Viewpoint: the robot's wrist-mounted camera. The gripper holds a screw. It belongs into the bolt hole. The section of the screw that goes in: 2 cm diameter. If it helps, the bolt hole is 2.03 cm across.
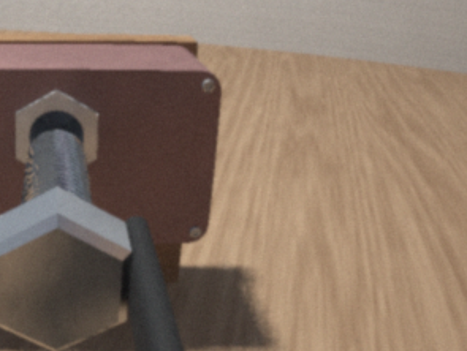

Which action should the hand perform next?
It's lined up and straight, so push it straight in.
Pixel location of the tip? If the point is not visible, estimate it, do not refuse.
(56, 156)
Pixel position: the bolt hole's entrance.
(56, 136)
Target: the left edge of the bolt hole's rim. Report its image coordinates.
(28, 136)
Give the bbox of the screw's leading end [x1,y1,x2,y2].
[29, 131, 83, 181]
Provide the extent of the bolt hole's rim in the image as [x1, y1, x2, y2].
[29, 110, 84, 162]
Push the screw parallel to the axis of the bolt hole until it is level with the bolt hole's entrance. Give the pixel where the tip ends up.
(56, 136)
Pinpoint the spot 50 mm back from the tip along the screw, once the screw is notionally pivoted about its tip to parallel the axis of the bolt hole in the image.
(56, 224)
